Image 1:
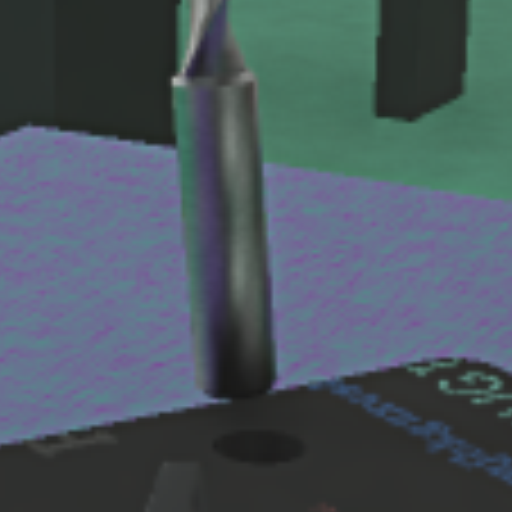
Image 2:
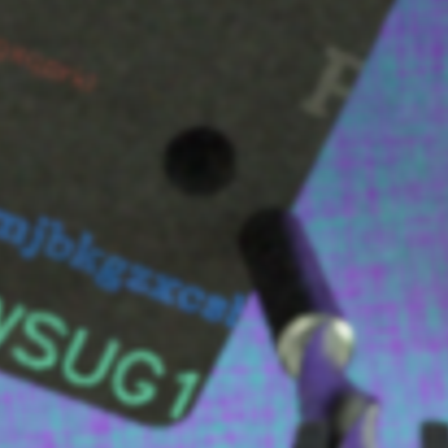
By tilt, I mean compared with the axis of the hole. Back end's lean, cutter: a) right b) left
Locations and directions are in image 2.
a

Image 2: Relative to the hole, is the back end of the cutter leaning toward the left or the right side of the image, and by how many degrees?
Toward the right side, 6 degrees

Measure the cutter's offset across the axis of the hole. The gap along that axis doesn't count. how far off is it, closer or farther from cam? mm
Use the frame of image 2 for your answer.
farther, 9.6 mm

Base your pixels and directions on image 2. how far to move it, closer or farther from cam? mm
closer, 9.6 mm

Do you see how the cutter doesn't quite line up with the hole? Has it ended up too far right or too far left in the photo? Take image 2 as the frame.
It's ended up too far right.
